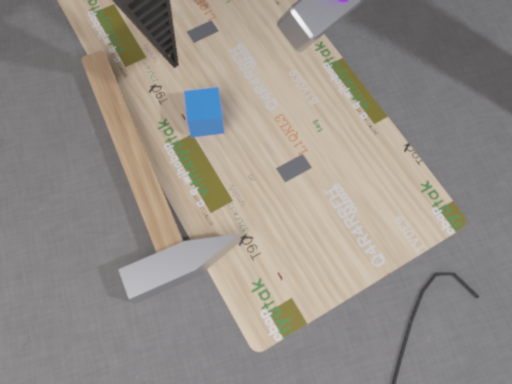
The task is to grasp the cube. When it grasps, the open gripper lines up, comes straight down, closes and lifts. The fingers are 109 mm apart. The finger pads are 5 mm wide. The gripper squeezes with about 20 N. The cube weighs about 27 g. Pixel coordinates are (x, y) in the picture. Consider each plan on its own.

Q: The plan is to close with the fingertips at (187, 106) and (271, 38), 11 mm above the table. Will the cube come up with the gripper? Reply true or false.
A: false

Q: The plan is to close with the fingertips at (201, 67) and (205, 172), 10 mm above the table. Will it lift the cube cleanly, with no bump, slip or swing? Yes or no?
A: Yes

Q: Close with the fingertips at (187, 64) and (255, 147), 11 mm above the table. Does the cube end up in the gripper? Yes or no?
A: No

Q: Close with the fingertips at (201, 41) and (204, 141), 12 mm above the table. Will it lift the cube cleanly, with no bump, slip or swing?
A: Yes

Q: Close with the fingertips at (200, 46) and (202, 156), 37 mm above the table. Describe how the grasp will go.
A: The fingers miss it, and close on air.

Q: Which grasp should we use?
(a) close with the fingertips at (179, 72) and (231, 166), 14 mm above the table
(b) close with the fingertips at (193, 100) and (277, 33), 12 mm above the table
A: (a)

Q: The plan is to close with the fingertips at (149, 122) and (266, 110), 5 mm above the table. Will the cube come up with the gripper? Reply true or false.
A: true

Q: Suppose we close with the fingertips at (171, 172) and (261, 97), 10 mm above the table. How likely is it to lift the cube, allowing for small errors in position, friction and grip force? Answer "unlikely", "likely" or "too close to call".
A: unlikely
